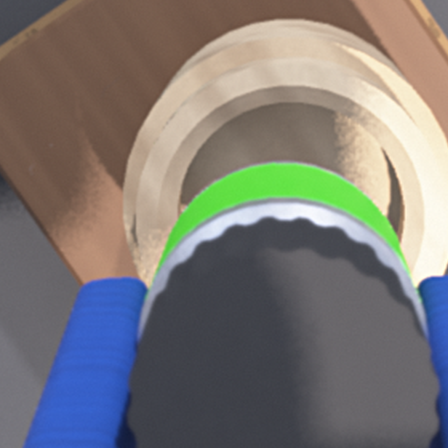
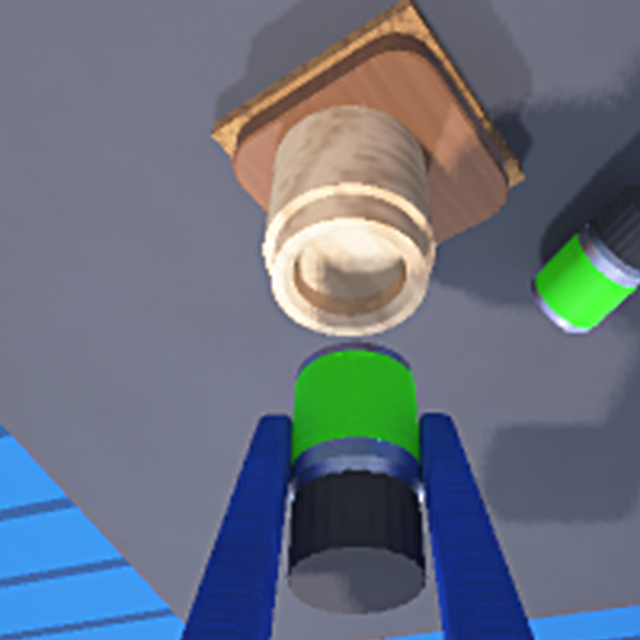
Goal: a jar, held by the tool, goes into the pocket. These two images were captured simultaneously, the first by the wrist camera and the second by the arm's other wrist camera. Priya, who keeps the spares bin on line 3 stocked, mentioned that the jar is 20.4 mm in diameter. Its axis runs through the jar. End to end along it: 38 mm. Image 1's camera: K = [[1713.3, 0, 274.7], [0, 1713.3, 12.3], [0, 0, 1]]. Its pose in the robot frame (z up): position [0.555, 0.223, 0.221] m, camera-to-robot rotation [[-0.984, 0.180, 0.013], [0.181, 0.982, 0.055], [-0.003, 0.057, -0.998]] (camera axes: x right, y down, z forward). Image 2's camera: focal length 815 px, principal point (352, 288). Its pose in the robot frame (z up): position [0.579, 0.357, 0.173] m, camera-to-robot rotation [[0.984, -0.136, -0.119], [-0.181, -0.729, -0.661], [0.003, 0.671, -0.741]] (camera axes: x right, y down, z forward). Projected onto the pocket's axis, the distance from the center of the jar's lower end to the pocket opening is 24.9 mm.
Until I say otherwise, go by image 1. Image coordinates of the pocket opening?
(291, 218)
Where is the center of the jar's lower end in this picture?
(282, 277)
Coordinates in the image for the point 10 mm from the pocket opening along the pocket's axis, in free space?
(291, 237)
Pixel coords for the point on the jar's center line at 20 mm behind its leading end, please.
(282, 333)
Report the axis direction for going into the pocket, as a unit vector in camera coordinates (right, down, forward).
[0.00, -0.06, 1.00]
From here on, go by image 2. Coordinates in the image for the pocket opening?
(349, 281)
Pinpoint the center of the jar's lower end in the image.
(355, 373)
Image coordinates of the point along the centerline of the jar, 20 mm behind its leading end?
(355, 471)
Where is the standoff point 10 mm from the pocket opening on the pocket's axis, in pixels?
(349, 316)
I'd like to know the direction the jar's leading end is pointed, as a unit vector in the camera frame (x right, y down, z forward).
[0.00, -0.68, 0.73]
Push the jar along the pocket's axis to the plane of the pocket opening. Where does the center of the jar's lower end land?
(354, 278)
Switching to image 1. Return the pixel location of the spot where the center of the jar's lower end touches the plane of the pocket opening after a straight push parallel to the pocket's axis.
(282, 224)
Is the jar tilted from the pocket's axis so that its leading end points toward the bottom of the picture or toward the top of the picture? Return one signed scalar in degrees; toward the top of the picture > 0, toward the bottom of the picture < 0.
-0.6
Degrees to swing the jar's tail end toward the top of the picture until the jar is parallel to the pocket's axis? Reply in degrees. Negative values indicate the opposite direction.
-0.6
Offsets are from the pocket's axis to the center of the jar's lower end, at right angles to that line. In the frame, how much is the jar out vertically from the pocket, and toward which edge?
0.6 mm, toward the bottom edge
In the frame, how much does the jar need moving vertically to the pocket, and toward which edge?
0.6 mm, toward the top edge
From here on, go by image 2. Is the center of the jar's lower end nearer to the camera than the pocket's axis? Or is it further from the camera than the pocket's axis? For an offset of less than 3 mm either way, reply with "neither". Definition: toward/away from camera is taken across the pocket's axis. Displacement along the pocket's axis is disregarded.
neither
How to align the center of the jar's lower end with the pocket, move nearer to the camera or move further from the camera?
further
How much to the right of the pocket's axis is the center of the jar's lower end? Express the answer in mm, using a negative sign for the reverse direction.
0.9
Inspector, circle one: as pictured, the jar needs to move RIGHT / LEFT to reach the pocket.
Left
